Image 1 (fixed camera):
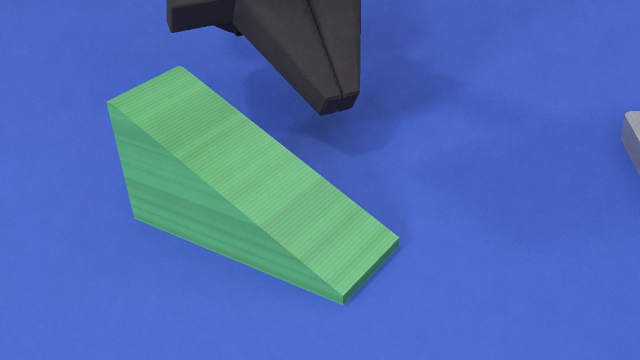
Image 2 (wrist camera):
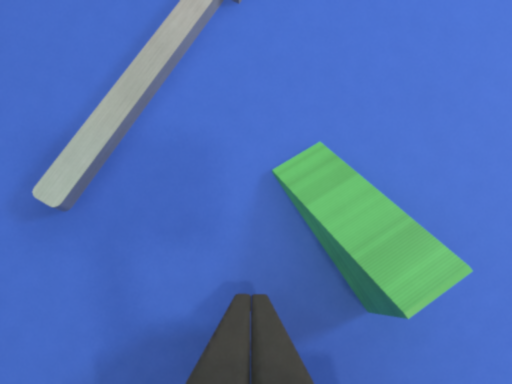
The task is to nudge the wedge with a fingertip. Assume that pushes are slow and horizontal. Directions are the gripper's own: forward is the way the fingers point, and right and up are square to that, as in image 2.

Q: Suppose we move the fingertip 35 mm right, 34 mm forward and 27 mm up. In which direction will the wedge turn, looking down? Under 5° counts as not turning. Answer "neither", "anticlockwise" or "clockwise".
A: clockwise

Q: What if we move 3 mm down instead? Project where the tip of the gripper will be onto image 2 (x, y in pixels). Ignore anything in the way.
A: (251, 308)

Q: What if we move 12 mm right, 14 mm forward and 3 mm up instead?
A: (280, 268)
